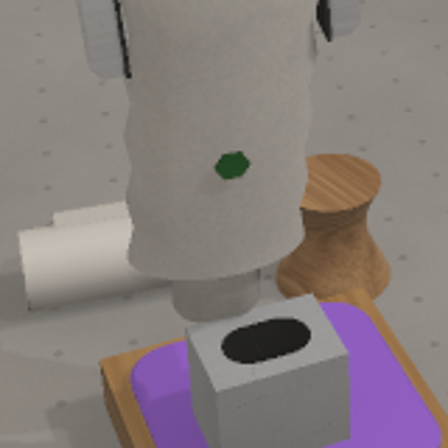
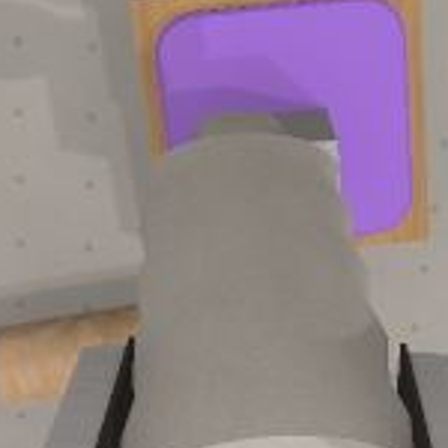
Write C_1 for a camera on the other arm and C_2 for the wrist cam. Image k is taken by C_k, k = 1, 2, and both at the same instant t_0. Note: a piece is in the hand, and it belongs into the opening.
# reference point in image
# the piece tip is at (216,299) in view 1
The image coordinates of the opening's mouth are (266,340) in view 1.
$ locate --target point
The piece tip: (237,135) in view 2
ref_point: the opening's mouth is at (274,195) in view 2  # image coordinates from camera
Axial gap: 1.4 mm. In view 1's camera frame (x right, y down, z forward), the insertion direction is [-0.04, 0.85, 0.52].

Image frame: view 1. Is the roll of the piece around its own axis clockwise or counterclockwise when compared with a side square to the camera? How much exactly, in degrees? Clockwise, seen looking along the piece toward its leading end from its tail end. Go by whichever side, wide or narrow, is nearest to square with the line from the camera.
14.7 degrees counterclockwise
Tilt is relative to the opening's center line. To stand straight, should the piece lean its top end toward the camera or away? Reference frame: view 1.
away
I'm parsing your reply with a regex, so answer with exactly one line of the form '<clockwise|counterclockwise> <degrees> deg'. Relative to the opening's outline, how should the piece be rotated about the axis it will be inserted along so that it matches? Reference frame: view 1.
counterclockwise 3.9 deg
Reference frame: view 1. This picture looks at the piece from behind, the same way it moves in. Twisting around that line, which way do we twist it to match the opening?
Counterclockwise.
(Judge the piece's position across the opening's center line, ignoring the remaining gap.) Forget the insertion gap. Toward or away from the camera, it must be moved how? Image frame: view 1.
Toward the camera
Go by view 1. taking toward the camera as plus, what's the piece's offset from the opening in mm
-9.1 mm
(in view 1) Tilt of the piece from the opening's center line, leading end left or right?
left
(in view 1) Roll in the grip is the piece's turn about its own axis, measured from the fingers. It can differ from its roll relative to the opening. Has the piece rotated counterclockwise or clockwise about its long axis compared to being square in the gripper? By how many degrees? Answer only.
2.2 degrees counterclockwise
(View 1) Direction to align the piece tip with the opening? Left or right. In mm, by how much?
7.3 mm right
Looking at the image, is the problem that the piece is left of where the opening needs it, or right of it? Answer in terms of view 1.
It's left of it.
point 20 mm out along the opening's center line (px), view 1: (260,235)
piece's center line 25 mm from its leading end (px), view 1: (218,184)
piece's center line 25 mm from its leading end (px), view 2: (247,227)
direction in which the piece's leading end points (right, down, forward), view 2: [-0.08, -0.50, 0.86]
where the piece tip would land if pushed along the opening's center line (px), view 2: (237,132)
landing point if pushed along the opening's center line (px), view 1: (216,306)
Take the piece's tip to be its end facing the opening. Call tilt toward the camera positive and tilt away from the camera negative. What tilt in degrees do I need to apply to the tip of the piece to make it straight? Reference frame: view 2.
-9.7°
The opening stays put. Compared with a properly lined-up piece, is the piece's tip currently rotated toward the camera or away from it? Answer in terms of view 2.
The tip is rotated 9.7° toward the camera.
